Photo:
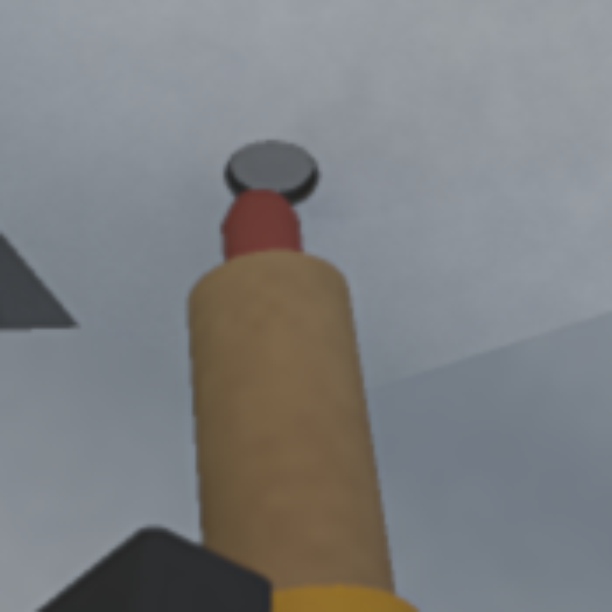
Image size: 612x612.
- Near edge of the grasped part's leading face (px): (259, 188)
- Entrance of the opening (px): (271, 175)
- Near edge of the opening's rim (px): (272, 143)
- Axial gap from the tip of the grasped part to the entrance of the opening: 0.0019 m
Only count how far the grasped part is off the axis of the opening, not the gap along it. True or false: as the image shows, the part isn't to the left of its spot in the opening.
False
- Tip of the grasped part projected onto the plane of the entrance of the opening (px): (258, 187)
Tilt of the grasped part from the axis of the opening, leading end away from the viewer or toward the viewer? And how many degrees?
Toward, 7°
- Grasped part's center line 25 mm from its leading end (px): (293, 534)
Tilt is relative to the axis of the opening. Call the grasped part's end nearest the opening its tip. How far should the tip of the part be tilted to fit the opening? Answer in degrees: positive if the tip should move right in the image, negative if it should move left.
+6°
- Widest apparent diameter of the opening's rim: 86 px
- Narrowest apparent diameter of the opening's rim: 63 px
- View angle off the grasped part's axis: 52°
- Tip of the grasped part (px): (258, 205)
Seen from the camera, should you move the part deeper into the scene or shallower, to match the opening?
Shallower
